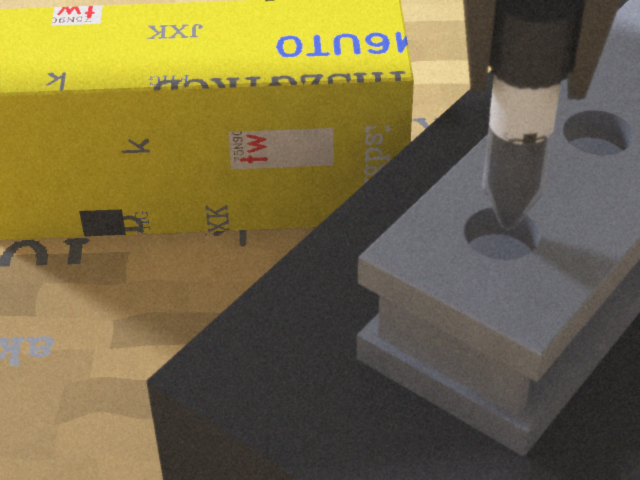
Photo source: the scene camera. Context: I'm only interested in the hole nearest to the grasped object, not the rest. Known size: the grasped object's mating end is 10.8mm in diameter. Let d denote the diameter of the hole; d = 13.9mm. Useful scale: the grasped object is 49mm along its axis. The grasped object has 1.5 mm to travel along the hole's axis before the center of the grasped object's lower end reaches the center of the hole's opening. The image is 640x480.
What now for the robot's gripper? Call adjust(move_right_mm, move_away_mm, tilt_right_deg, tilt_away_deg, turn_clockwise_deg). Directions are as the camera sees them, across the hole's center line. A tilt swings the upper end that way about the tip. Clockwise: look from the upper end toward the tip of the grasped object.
adjust(-0.9, -0.7, 0, 0, 0)
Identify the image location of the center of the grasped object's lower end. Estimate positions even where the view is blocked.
(508, 225)
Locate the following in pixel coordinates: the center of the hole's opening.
(501, 232)
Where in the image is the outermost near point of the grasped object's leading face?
(507, 230)
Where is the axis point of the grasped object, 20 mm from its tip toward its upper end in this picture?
(519, 141)
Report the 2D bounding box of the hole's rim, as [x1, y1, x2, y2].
[464, 206, 539, 260]
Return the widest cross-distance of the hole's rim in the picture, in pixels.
76
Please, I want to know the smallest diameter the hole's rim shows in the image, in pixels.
52
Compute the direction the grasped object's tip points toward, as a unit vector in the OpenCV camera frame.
[0.01, 0.71, 0.71]
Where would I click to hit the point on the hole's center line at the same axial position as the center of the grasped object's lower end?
(502, 227)
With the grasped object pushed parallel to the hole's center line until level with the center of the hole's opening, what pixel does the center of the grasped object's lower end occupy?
(507, 231)
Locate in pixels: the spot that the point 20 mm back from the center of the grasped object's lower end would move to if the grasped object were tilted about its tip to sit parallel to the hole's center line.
(519, 141)
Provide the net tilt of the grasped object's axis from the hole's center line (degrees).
0
